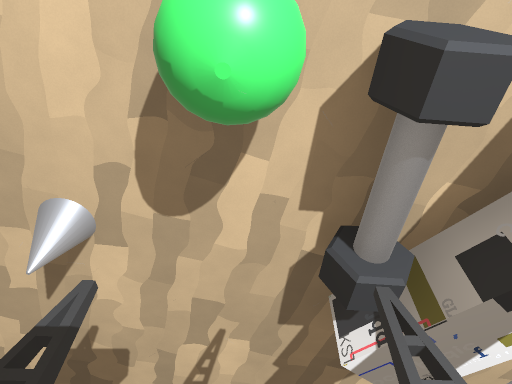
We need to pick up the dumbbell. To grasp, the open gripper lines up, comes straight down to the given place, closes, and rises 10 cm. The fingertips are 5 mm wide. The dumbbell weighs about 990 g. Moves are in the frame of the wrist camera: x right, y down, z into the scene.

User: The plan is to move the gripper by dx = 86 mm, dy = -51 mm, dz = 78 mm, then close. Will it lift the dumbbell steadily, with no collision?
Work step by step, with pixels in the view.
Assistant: Open fingertips: (294, 167) and (468, 170)
Their height above the table: 6 mm
Way in: clear.
The fingers overlap it by 32 mm from their tips.
Width at the pads: 23 mm
Once gripped, the pads press on it head-on.
Weight: about 990 g
Center of mass: (395, 188), 1 mm horizontally from the middle of where it's gripped
The pads can hold that.
Answer: Yes.
